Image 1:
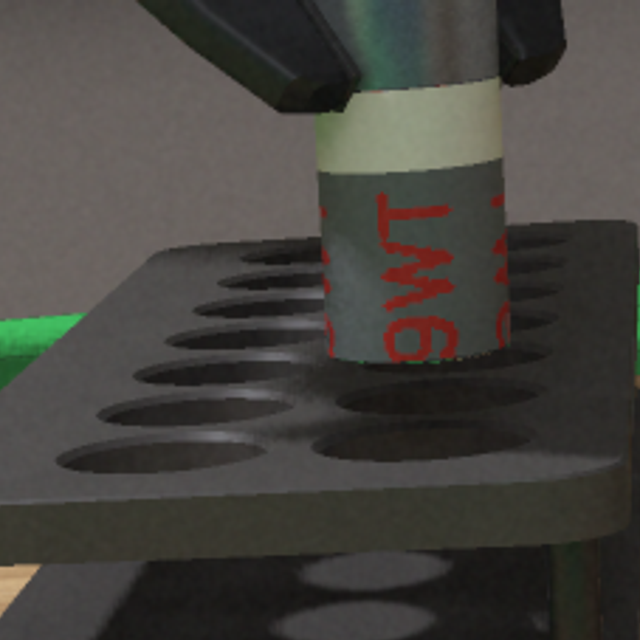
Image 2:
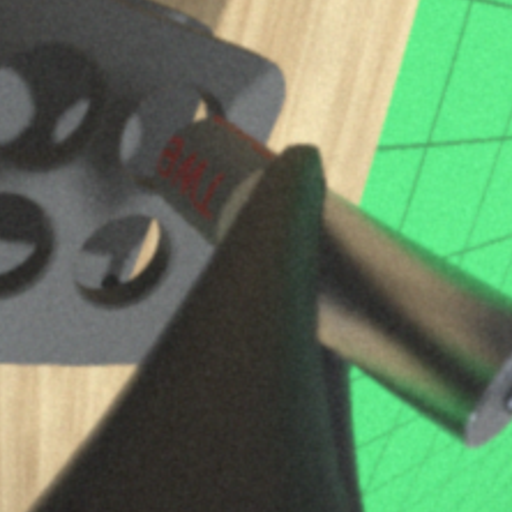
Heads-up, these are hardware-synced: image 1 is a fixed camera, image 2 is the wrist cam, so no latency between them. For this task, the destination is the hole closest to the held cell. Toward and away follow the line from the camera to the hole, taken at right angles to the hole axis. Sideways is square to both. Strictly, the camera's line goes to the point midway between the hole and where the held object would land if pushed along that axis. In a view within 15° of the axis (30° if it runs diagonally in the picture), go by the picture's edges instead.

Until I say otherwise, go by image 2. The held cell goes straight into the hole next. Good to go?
Yes. It's lined up and straight, so guide it straight in.
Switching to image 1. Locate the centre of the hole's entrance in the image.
(423, 439)
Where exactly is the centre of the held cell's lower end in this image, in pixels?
(418, 350)
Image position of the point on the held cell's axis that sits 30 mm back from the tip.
(404, 49)
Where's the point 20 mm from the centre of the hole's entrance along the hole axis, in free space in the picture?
(413, 243)
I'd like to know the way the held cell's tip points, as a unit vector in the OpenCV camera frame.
[0.09, 0.97, 0.24]
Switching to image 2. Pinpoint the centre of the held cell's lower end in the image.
(201, 164)
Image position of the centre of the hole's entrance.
(174, 141)
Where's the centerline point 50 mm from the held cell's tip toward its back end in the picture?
(421, 327)
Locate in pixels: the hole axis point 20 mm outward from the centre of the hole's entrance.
(237, 193)
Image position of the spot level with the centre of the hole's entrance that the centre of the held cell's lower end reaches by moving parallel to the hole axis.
(174, 142)
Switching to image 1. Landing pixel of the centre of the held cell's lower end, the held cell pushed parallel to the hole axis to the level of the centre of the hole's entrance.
(423, 439)
